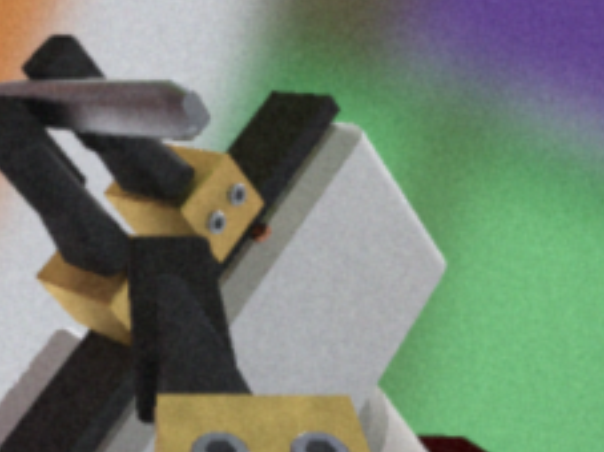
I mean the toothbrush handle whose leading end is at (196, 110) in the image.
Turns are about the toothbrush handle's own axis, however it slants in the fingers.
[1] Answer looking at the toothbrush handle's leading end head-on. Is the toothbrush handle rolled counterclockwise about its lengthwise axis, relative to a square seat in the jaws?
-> No
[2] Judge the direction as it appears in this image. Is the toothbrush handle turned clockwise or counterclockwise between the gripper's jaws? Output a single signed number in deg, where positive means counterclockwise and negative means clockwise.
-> -9
